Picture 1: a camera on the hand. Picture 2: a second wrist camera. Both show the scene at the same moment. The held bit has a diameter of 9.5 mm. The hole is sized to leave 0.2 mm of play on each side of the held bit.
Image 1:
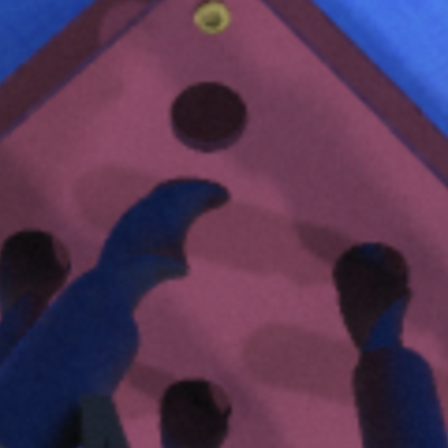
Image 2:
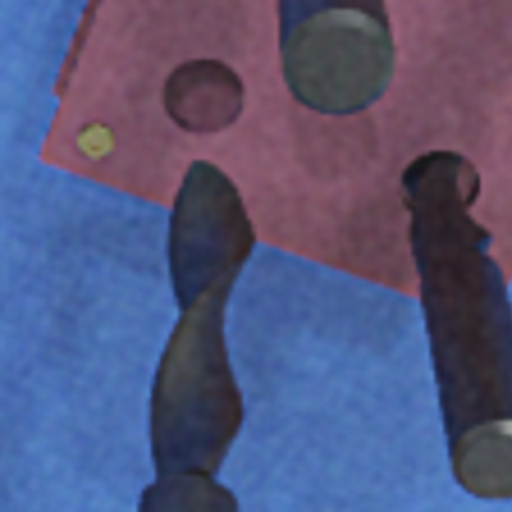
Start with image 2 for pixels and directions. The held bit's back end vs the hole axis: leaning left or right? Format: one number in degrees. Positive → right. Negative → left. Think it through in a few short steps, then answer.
Leading end at (216, 187)
30 mm back along its center line: (197, 399)
If it were straight, that would be at (214, 333)
The difference has a component of 15.1 px left
At about 10.33 px/mm, that's 15.1 / 10.33 = 1.5 mm
Its back end leans asin(1.5 / 30) = 3° that way, so its leading end points right
Answer: -3
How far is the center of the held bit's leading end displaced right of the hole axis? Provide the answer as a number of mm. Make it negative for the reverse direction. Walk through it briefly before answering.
Leading end at (216, 187), hole at (203, 96)
Gap along the axis ≈ 19.3 mm
Pushed straight in, it lands at (217, 112)
Its miss has a component of 13.7 px right
Scale that way ≈ 8.42 px/mm
Offset = 13.7 / 8.42 = 1.6 mm
Answer: 1.6
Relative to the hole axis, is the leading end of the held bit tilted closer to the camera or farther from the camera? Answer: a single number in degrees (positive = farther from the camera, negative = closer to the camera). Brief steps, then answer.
If it were straight, the held bit would be seen about 27° from end-on
It's seen about 44° from end-on
Its back end leans 44 - 27 = 17° farther from the camera, so its leading end points closer to the camera
Answer: -17
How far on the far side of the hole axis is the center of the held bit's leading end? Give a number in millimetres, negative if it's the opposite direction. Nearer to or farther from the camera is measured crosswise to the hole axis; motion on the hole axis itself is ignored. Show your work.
Image 2: leading end at (216, 187), hole at (203, 96)
Image 1: leading end at (190, 194), hole at (208, 117)
Let g be the gap along the axis, d the offset away from image 2's camera, and s the offset to the right in image 2
s ≈ 1.6 mm
In image 2 it looks 9.8 mm out along the axis: 0.42 g + 0.91 d - 0.01 s = 9.8
In image 1 it looks 8.8 mm out along the axis: 0.44 g - 0.43 d + 0.79 s = 8.8
Solving: g = 19.1 mm, d = 2.0 mm
Answer: 2.0
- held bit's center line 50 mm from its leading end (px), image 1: (69, 364)
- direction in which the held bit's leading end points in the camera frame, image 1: [0.31, -0.23, 0.92]
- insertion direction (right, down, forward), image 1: [0.08, -0.40, 0.91]
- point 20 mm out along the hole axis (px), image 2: (201, 173)
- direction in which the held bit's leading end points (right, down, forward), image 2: [0.07, -0.75, 0.66]
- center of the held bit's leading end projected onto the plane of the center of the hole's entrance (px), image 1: (188, 121)
